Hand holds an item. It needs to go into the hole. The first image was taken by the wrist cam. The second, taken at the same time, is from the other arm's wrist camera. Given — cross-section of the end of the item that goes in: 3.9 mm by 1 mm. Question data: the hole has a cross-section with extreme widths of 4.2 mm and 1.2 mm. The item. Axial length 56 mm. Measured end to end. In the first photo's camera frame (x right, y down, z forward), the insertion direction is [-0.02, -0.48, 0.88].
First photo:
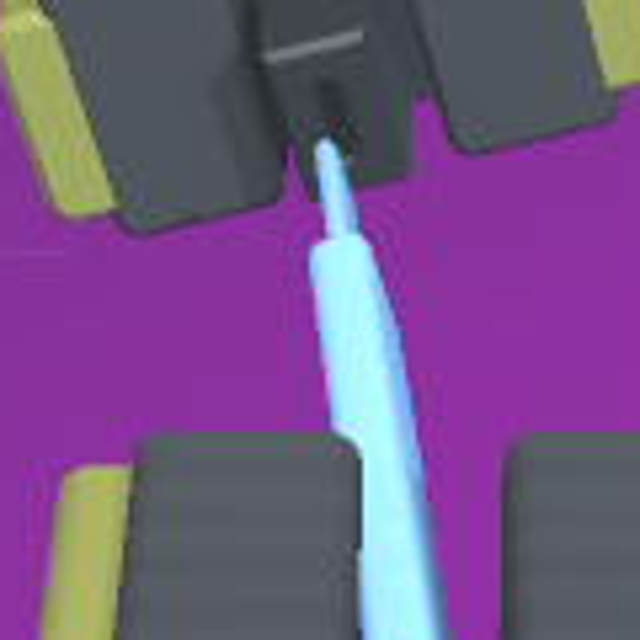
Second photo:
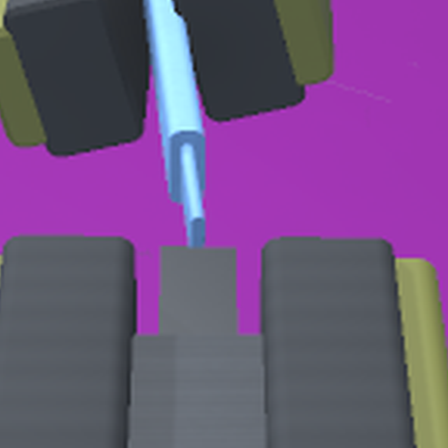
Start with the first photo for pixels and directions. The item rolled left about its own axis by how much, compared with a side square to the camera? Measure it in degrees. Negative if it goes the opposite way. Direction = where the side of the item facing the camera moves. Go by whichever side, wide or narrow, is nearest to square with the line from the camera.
8
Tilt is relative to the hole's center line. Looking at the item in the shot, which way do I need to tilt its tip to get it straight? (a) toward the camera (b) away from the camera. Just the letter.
b
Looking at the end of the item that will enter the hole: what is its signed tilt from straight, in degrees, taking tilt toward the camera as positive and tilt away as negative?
3°
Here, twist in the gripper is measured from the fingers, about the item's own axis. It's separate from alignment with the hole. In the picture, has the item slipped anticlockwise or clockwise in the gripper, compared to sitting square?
anticlockwise
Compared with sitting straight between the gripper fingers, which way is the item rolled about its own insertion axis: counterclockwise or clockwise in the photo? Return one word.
counterclockwise
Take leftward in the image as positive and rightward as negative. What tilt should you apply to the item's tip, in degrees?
-6°
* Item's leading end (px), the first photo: [334, 176]
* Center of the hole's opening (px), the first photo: [336, 120]
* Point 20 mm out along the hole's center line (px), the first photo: [326, 337]
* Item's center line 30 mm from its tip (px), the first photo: [398, 575]
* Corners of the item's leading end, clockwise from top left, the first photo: [311, 143], [332, 137], [356, 209], [335, 215]
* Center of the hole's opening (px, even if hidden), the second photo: [198, 290]
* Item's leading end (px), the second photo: [197, 240]
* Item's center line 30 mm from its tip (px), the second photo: [168, 45]
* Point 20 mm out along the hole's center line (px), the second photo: [199, 127]
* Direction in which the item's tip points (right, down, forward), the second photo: [0.09, 0.49, -0.87]
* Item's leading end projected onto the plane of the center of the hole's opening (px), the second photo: [197, 290]
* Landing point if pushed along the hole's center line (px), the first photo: [337, 119]
